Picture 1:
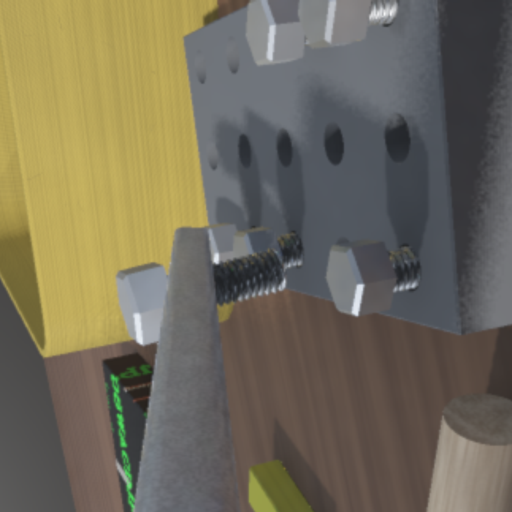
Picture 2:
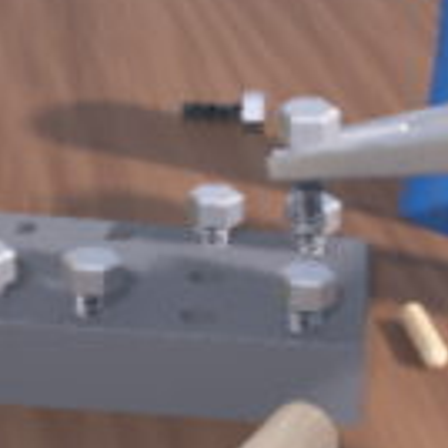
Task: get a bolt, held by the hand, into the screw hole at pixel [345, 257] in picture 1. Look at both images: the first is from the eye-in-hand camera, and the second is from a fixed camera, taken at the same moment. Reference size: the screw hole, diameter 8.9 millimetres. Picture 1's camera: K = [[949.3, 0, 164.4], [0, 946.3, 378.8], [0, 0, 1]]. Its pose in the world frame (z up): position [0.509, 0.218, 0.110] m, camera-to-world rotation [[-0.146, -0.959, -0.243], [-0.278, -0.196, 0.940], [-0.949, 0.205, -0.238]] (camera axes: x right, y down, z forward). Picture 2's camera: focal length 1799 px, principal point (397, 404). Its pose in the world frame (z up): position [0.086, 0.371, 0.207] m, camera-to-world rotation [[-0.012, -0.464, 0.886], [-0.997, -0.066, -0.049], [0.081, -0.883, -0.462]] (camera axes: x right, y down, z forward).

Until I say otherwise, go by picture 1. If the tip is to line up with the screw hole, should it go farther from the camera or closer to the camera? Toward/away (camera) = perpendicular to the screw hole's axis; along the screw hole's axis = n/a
Farther
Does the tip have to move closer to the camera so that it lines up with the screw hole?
No
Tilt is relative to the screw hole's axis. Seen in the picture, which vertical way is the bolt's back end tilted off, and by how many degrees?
Down, 4°
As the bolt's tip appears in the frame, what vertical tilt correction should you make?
Tip tilted down
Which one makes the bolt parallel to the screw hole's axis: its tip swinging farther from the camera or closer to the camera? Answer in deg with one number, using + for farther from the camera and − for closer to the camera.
3
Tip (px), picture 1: (278, 268)
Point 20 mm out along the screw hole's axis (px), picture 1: (257, 274)
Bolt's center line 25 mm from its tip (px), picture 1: (145, 303)
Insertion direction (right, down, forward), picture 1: [0.95, -0.20, 0.24]
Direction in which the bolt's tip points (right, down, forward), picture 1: [0.95, -0.26, 0.18]
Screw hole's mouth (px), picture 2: (198, 316)
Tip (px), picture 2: (306, 220)
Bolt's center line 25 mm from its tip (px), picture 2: (307, 122)
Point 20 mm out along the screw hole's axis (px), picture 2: (200, 239)
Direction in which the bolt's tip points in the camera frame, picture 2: [-0.04, 0.85, 0.52]
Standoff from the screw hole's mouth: 25.0 mm
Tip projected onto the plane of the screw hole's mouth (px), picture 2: (300, 316)
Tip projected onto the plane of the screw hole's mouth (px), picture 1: (403, 245)
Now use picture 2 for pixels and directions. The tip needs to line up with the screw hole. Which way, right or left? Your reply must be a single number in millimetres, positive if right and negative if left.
-24.6
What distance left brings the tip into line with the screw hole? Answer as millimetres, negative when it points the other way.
24.6
